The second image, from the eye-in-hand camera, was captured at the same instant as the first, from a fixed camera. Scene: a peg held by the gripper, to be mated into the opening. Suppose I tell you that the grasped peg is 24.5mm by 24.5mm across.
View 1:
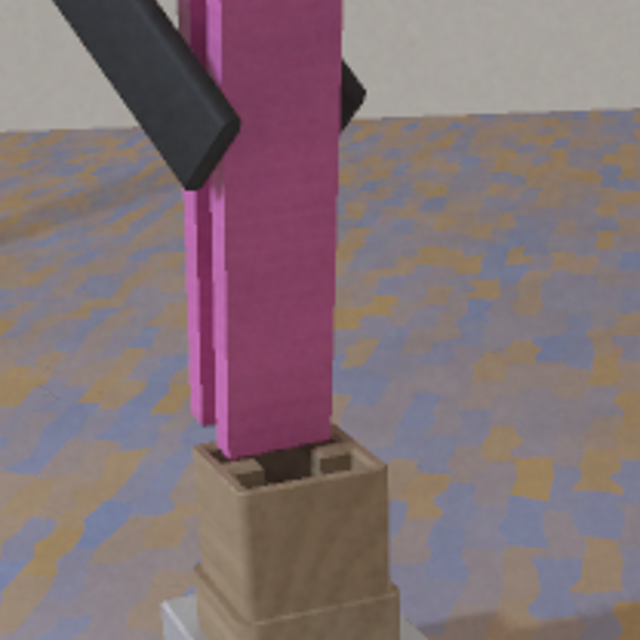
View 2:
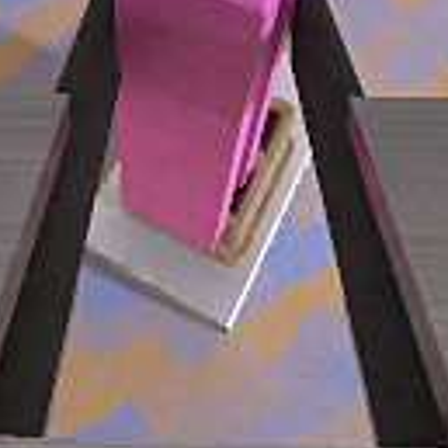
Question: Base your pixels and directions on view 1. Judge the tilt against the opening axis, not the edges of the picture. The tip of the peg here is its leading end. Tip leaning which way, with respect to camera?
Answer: Away from the camera.
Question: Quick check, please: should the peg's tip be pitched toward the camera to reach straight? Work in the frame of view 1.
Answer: Yes
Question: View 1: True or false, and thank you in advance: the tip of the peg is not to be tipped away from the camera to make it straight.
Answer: True
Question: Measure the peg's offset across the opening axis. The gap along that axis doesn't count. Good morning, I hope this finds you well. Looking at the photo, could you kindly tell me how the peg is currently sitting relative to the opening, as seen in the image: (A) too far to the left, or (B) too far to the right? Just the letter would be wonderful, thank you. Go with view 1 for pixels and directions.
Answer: A
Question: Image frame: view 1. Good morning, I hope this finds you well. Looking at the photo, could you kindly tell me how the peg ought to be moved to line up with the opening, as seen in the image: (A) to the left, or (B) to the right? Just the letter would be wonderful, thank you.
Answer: B
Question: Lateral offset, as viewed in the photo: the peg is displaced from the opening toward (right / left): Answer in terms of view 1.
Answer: Left
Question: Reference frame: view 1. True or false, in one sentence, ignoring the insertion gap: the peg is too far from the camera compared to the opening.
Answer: True, it is too far from the camera.
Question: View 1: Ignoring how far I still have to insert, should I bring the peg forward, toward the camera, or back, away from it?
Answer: I should bring it forward.
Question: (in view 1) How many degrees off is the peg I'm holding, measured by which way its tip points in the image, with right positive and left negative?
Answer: -3°
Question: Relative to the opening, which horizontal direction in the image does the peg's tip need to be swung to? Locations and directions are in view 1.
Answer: Right
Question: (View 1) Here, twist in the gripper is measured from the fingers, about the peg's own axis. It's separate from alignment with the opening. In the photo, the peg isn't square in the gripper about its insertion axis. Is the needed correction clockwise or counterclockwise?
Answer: Counterclockwise
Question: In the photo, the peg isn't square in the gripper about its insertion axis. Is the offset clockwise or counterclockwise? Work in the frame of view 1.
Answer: Clockwise
